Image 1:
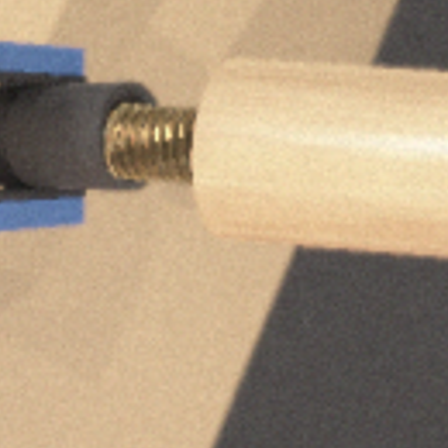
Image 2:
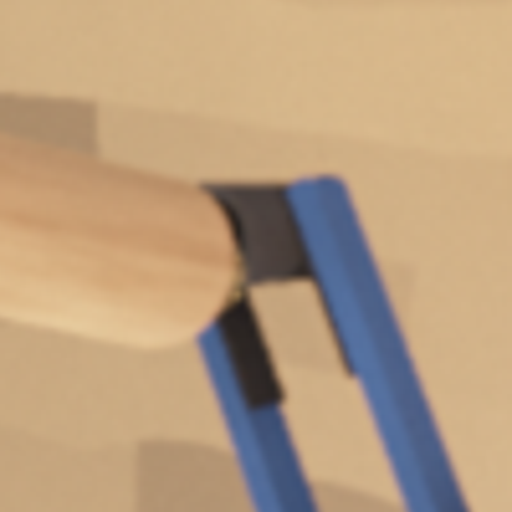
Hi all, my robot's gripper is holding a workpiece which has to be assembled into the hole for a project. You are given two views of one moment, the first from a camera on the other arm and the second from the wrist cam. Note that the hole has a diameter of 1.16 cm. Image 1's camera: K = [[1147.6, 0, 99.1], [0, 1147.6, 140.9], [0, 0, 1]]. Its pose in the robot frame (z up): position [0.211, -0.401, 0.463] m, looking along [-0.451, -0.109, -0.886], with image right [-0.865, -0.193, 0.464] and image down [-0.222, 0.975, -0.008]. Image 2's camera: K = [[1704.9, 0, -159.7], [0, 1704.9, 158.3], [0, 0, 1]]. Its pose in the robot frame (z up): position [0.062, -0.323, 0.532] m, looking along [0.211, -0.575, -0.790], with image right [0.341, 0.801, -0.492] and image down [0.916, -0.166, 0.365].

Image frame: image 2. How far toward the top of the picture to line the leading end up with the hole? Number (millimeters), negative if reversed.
+5
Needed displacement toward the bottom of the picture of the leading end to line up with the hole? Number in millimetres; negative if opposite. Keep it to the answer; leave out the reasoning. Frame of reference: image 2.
-5
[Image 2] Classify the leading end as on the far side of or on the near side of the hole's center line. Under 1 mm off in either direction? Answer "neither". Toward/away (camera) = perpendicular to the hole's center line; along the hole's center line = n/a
near side
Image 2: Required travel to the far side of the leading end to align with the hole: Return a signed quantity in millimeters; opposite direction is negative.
+2
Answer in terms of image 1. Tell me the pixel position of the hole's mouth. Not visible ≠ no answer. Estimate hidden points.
(132, 136)
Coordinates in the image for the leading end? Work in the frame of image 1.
(121, 141)
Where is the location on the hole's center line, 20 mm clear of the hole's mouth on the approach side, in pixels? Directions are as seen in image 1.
(261, 136)
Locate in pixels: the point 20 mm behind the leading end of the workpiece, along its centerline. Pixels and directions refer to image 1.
(265, 151)
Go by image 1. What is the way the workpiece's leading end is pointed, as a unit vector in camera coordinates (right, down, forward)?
[-0.86, -0.06, 0.51]
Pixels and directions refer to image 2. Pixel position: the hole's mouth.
(203, 236)
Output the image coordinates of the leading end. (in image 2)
(211, 274)
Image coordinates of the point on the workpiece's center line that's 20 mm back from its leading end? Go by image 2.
(136, 257)
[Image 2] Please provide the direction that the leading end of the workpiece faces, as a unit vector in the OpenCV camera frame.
[0.64, 0.16, 0.75]
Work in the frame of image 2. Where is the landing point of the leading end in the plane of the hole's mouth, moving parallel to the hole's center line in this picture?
(220, 274)
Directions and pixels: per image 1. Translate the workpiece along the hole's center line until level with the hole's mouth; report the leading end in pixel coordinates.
(106, 141)
